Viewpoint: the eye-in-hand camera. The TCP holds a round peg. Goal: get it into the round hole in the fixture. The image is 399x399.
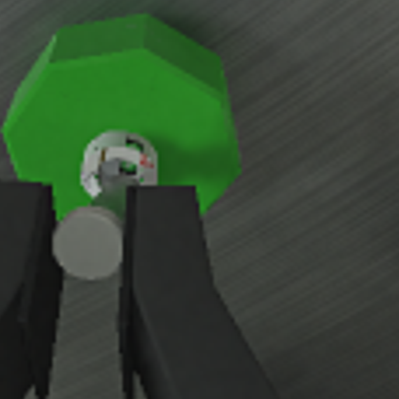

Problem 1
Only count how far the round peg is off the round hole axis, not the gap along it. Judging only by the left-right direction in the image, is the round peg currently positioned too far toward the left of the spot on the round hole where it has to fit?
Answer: No

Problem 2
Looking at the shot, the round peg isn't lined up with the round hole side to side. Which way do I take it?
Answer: Left

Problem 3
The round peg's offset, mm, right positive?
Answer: 1.2 mm

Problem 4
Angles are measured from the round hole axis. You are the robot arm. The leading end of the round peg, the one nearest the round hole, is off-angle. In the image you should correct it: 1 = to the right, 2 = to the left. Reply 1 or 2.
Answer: 2

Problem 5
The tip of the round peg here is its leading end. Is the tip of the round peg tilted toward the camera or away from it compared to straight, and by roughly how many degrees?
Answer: Away from the camera, 20°

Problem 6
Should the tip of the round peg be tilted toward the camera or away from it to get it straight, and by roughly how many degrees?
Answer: Toward the camera, 20°
